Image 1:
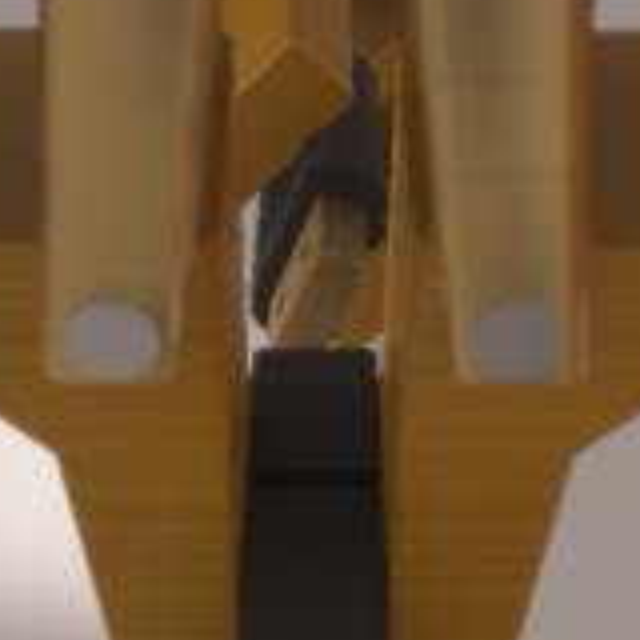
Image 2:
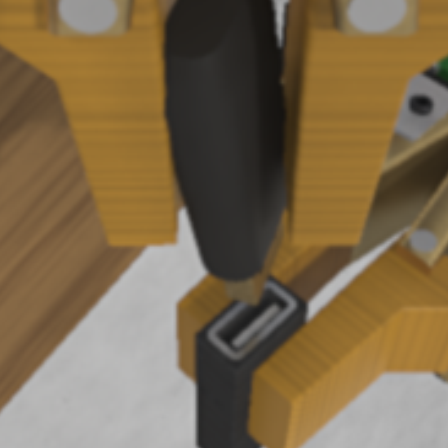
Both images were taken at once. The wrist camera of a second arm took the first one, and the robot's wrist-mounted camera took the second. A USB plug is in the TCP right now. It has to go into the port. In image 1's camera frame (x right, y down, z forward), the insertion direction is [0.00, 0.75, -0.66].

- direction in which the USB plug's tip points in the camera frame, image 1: [0.00, 0.61, -0.79]
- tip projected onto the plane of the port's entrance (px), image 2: [252, 318]
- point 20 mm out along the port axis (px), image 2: [258, 239]
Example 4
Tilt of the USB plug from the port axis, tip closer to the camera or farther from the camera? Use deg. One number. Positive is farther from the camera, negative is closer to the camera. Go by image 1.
-11
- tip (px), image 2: [256, 265]
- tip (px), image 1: [316, 318]
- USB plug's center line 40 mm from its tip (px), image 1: [317, 147]
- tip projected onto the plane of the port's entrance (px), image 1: [315, 430]
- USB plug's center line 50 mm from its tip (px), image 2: [208, 13]
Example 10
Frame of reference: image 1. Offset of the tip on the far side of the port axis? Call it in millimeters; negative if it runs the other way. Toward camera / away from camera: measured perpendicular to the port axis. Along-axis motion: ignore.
0.0
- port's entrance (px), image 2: [252, 319]
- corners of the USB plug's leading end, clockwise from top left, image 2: [255, 225], [285, 233], [257, 306], [226, 297]
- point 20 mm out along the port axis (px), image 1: [315, 275]
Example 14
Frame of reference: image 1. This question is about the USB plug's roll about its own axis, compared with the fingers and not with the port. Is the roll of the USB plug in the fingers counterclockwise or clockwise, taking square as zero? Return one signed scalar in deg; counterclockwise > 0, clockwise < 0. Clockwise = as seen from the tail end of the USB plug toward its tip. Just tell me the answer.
-21
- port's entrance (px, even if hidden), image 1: [314, 430]
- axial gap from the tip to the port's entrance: 13.9 mm
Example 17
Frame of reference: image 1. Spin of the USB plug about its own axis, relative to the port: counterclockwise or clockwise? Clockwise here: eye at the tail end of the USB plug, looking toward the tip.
counterclockwise
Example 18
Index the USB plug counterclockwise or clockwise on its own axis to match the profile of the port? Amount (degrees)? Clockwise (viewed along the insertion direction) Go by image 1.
clockwise, 23 deg
